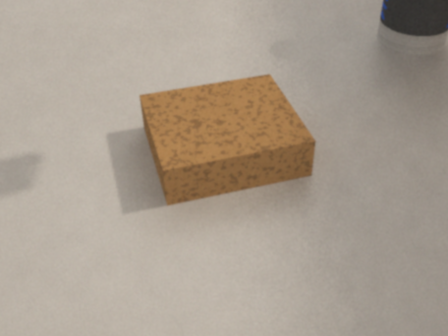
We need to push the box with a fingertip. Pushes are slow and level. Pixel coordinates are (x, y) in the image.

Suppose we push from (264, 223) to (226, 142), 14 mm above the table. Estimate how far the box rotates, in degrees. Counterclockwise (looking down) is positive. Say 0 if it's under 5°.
0
